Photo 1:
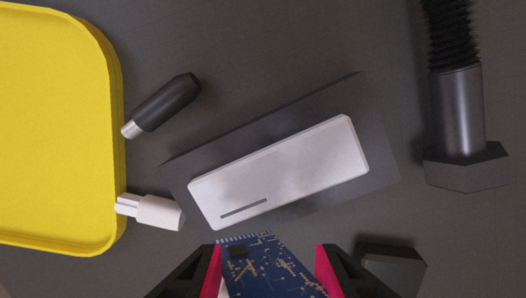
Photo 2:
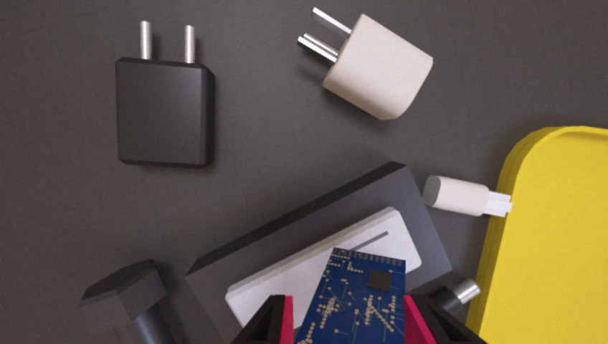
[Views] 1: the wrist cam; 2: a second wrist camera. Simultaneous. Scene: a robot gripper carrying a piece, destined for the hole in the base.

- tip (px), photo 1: [242, 236]
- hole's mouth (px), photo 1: [243, 208]
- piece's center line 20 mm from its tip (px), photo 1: [255, 258]
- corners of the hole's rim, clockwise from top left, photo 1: [219, 216], [265, 197], [267, 200], [221, 219]
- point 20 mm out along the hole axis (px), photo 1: [236, 232]
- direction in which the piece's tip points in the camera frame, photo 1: [-0.35, -0.06, 0.94]
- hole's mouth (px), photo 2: [360, 245]
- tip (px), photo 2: [368, 254]
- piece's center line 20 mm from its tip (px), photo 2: [359, 293]
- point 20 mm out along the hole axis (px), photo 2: [375, 268]
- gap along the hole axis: 17.2 mm
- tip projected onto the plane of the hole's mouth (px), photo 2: [356, 237]
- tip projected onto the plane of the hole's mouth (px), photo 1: [247, 215]
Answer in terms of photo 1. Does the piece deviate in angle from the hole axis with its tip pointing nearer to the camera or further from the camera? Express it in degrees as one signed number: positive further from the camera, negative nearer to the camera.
19
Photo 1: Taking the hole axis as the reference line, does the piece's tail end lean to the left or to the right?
right
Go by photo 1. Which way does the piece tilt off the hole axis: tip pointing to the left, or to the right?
left
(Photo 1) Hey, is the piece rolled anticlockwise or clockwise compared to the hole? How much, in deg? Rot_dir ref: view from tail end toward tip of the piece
clockwise, 26°
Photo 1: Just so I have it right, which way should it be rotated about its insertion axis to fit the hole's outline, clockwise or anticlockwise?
Anticlockwise
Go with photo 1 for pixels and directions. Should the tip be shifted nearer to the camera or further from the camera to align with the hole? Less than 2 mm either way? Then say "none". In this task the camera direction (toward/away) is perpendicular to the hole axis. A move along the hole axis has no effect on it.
nearer
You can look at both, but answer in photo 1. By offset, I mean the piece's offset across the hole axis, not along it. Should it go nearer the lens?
Yes
